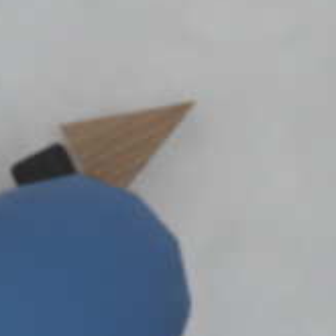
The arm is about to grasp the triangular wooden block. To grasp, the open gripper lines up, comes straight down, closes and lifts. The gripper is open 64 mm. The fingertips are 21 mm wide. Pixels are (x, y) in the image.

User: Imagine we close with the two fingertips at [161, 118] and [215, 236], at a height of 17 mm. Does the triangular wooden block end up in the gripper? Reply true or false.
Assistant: false
